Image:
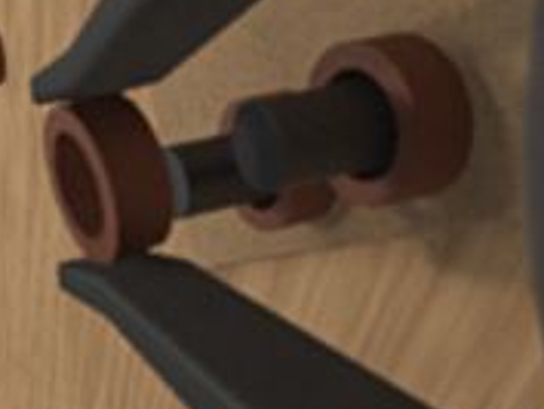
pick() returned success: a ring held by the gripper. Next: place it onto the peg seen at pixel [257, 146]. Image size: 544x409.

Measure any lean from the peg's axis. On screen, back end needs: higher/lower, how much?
Higher, 5°

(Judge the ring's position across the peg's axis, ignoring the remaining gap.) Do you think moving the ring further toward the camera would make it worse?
No

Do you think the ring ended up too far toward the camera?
No

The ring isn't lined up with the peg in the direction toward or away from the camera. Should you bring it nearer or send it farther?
Nearer
